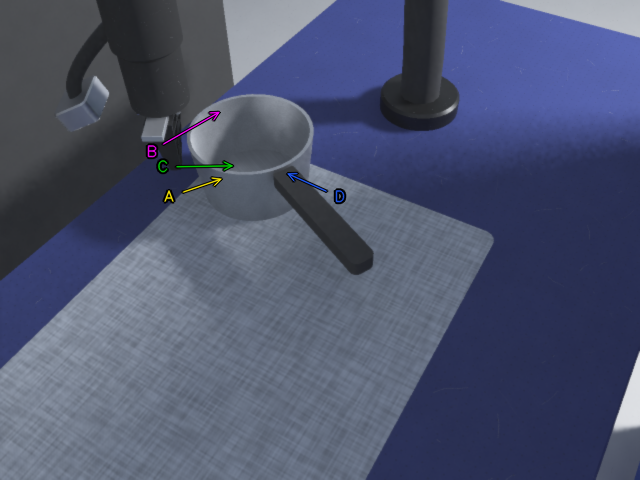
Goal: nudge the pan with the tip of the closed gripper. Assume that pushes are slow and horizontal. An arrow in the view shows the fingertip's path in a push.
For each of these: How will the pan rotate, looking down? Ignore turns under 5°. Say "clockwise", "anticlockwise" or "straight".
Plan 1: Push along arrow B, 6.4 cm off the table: clockwise
